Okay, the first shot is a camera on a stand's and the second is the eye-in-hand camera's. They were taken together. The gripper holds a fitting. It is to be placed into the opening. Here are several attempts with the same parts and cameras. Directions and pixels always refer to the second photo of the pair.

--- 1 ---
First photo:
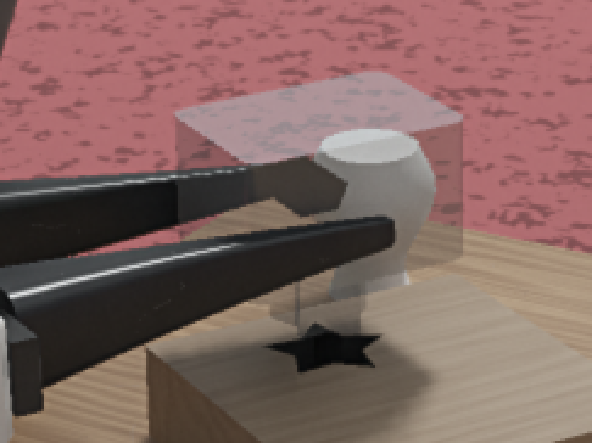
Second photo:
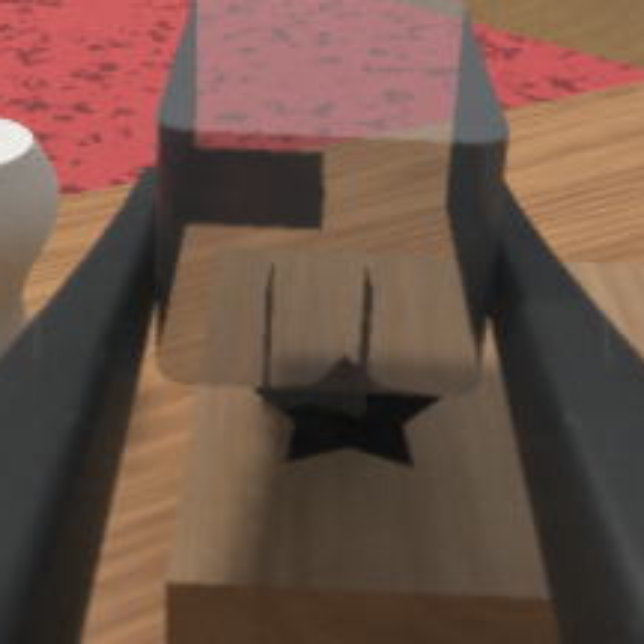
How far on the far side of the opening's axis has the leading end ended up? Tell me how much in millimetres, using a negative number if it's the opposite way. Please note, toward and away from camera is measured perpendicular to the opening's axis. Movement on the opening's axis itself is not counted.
1.3

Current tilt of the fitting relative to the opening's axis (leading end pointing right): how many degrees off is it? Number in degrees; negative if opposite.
0

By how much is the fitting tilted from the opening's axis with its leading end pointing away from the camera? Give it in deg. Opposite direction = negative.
0

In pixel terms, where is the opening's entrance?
(347,411)

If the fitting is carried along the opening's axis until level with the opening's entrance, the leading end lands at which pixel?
(311,403)

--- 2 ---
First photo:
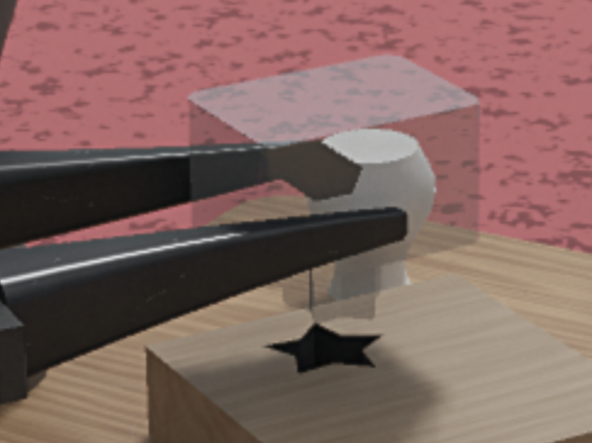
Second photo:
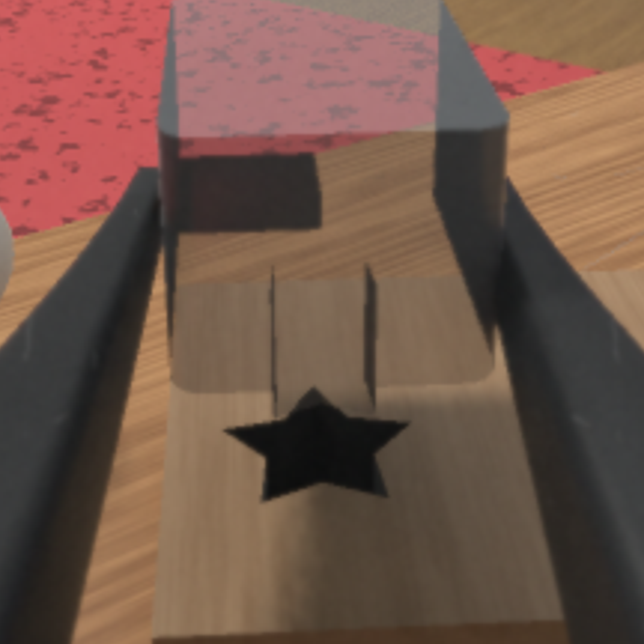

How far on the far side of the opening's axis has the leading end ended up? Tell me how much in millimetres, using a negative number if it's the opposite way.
2.1

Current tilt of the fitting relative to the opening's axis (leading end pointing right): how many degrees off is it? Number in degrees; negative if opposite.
0

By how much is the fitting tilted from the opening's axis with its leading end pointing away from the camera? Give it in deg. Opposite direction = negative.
0

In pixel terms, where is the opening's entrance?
(319,445)

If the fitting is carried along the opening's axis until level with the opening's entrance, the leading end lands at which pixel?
(318,435)

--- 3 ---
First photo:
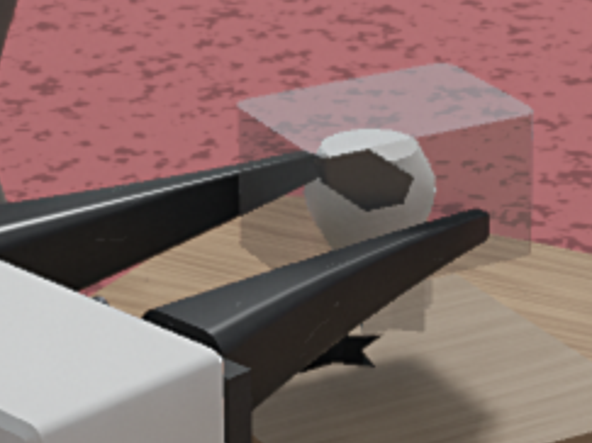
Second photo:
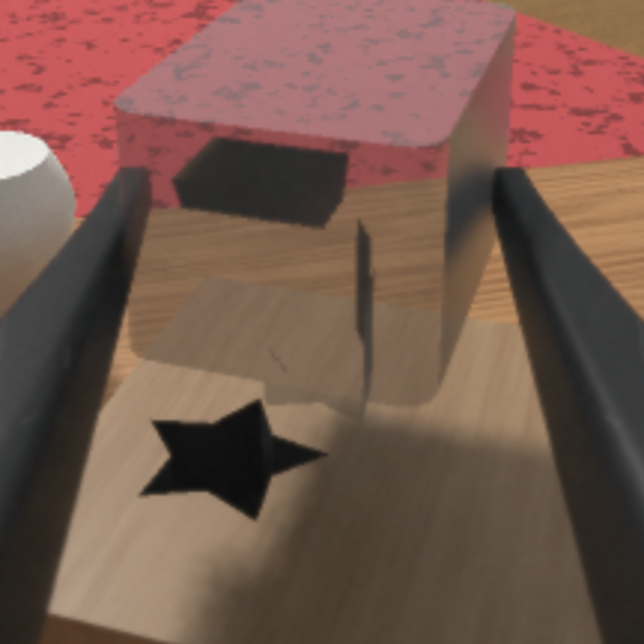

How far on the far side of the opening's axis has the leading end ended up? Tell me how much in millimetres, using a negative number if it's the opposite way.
2.2

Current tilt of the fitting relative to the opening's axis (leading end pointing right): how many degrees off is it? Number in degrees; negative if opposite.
0

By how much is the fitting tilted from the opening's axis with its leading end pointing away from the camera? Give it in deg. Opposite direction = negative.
0

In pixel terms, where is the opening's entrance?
(226,455)

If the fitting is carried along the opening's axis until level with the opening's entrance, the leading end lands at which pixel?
(332,443)

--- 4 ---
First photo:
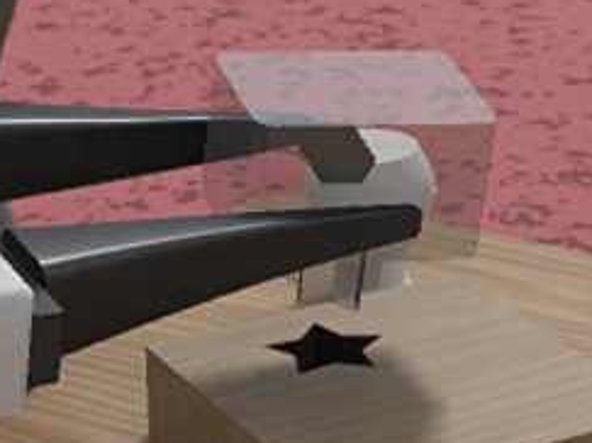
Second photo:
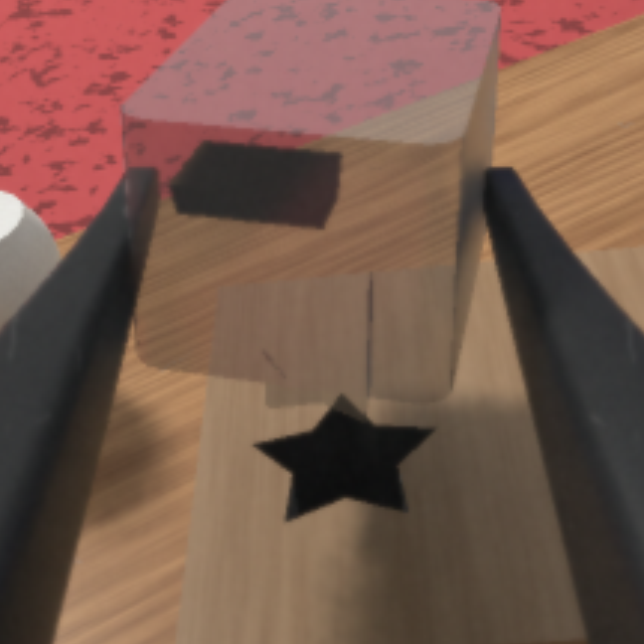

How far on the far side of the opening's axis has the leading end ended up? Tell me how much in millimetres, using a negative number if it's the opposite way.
0.8

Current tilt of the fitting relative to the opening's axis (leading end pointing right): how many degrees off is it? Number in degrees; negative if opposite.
-7

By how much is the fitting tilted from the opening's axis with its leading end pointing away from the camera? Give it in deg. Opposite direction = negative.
-4

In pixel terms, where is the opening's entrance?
(344,457)

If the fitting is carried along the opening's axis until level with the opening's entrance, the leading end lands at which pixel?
(341,453)

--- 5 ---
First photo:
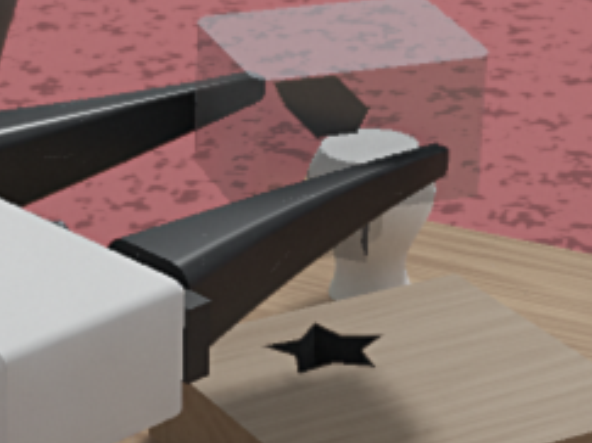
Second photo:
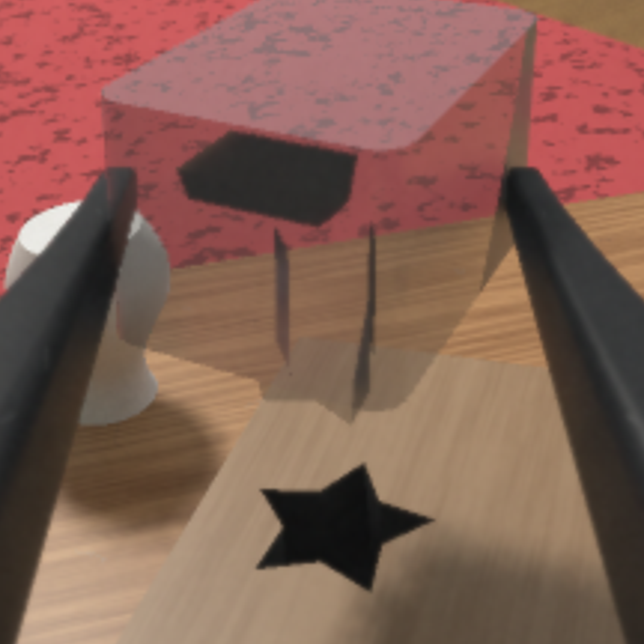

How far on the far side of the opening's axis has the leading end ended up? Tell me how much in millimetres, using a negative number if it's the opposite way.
0.7

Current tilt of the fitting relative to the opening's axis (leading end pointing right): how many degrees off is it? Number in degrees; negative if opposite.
-4

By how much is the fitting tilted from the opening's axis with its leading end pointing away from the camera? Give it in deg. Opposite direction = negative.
0

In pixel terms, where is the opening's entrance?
(336,524)

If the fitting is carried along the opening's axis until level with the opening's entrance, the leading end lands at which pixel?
(345,520)
